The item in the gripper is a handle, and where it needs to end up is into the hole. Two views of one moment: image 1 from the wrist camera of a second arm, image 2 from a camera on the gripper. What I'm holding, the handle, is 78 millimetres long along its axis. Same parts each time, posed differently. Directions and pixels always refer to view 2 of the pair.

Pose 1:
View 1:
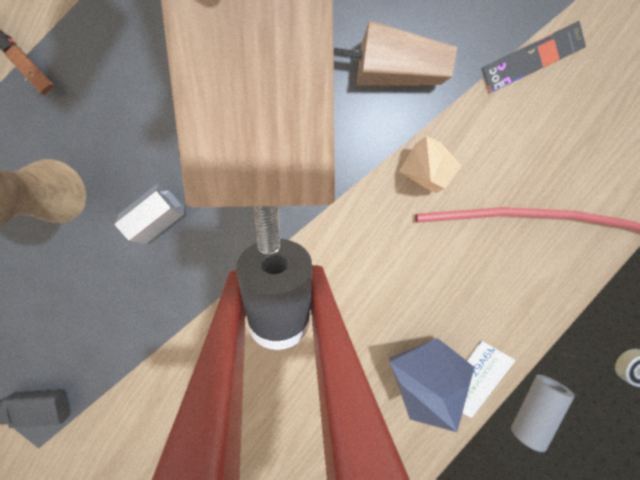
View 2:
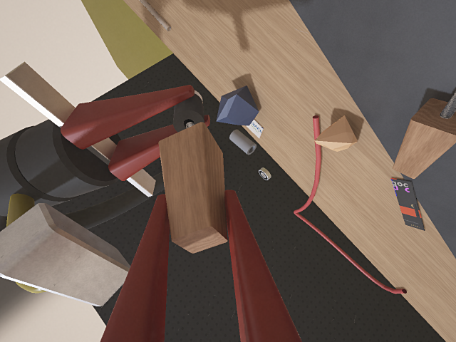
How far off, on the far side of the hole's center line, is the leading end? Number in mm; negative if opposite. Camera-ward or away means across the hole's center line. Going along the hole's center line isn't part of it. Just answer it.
-2.0
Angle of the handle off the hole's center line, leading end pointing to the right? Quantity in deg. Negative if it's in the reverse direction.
-2.9
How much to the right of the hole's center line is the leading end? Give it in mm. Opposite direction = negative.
1.0
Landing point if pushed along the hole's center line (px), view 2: (190, 121)
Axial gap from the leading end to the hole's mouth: 4.7 mm

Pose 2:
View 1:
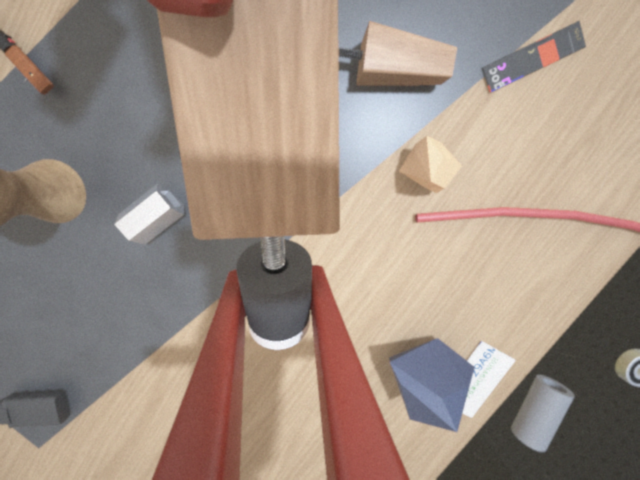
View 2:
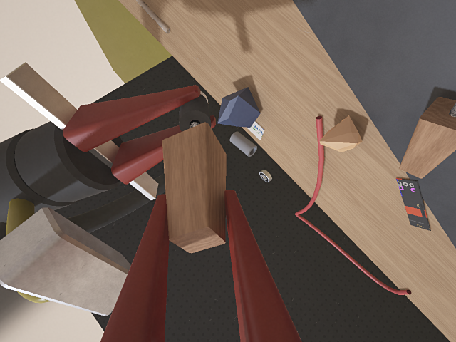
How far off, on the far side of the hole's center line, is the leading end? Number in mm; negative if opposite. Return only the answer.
0.0
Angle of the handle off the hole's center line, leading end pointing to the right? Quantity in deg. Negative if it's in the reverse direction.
0.9
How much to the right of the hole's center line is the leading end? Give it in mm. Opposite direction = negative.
0.0
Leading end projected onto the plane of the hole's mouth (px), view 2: (195, 124)
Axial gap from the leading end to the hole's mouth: 0.9 mm

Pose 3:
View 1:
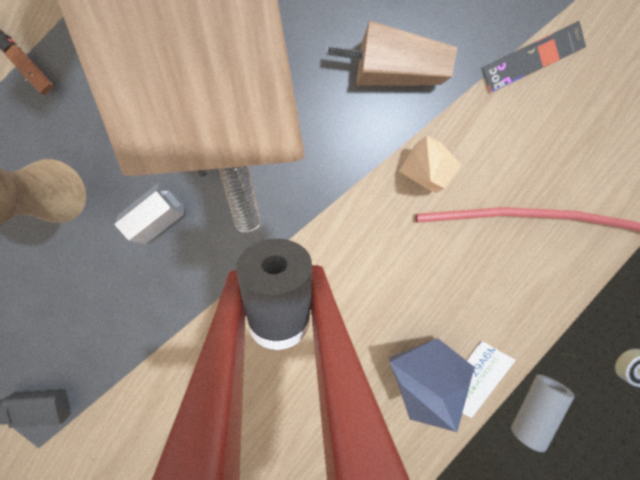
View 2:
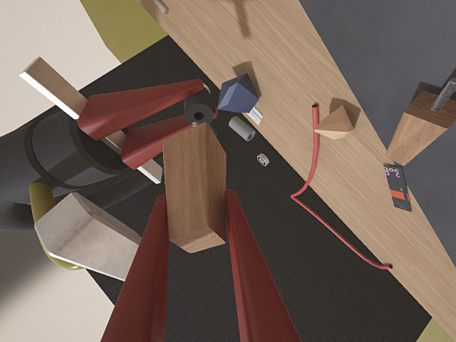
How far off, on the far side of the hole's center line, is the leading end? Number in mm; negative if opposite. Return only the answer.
-4.5
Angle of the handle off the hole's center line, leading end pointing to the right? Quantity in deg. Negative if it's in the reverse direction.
1.3
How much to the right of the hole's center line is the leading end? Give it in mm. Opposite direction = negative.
-3.0
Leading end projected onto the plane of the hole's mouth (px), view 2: (194, 111)
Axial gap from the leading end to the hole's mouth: 15.2 mm

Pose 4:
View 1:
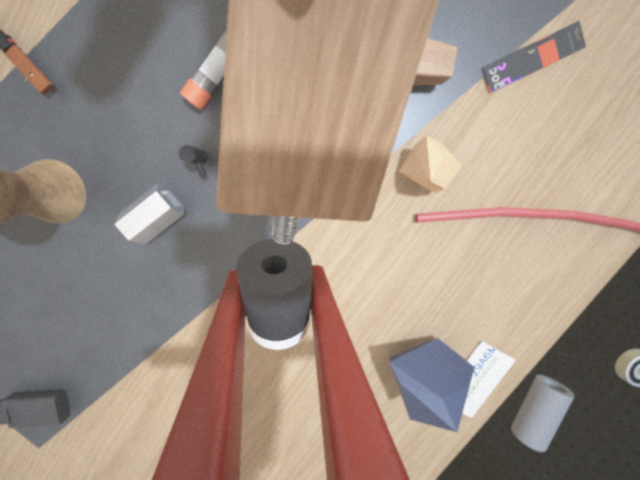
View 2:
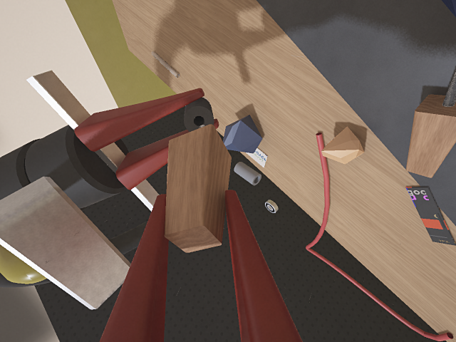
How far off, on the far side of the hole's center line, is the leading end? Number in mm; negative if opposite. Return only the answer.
1.9
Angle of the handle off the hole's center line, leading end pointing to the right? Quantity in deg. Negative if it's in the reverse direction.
5.1
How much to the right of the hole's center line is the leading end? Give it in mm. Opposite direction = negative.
2.4
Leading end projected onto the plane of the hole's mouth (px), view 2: (202, 123)
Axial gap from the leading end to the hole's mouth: 8.9 mm
